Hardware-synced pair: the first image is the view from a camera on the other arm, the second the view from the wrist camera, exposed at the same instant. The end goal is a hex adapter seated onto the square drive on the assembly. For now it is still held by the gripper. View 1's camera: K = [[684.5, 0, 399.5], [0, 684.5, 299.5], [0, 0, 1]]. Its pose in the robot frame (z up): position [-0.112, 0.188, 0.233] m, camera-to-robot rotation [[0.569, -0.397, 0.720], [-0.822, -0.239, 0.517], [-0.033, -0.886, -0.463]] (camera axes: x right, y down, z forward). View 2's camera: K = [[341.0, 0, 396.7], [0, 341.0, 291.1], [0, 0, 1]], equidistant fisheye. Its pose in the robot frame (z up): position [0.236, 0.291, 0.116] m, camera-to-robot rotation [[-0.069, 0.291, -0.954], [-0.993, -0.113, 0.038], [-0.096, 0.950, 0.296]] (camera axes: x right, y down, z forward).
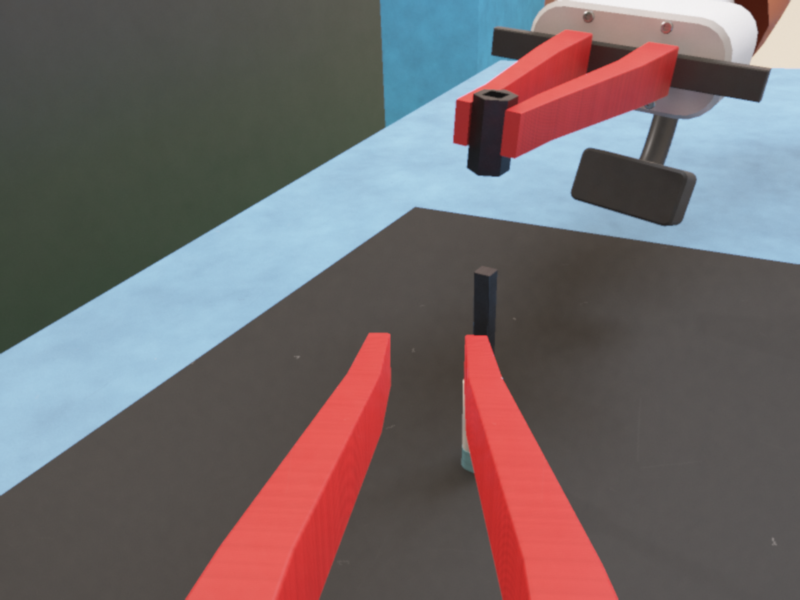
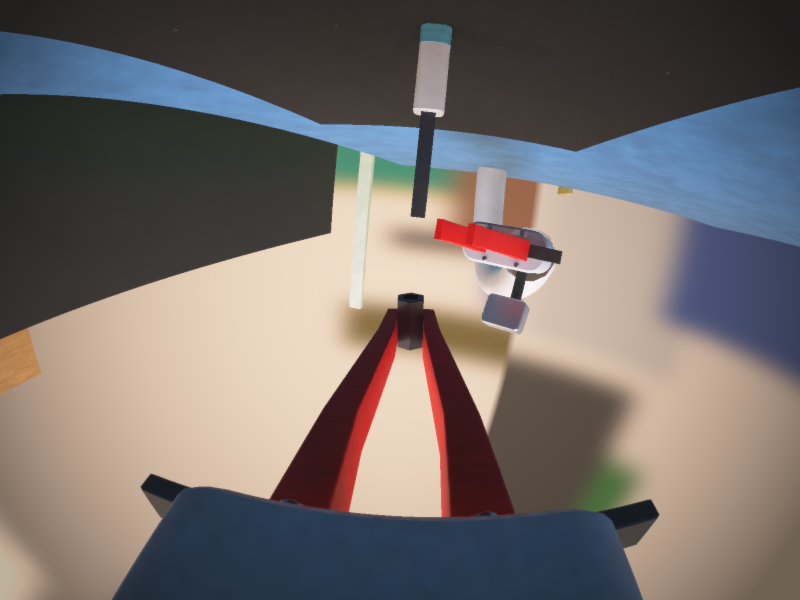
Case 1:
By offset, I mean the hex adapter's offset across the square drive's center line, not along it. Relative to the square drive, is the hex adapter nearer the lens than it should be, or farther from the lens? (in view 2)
Farther
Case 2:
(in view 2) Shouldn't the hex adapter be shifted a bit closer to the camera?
Yes
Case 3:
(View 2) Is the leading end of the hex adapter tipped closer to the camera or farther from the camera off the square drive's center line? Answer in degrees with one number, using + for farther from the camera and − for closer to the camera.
-2
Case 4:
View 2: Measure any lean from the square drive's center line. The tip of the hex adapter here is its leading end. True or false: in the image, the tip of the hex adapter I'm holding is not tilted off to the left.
False
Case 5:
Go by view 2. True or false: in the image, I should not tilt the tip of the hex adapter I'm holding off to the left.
True
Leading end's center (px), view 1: [487, 169]
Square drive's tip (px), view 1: [485, 270]
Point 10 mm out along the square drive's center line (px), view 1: [486, 245]
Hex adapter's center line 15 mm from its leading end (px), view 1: [492, 125]
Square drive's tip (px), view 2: [417, 216]
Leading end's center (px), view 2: [410, 297]
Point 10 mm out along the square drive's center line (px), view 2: [415, 239]
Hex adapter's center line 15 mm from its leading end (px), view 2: [410, 326]
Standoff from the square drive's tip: 37.7 mm
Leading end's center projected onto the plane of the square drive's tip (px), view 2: [419, 216]
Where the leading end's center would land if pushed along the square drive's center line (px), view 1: [485, 273]
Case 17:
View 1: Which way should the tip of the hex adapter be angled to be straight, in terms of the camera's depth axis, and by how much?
Toward the camera, 4°
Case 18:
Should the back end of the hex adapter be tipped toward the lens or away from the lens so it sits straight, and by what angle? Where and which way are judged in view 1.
Away from the lens, 4°
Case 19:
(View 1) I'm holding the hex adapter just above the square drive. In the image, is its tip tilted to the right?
No
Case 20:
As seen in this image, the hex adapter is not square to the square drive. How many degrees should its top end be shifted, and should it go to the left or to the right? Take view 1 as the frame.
4 degrees, to the left
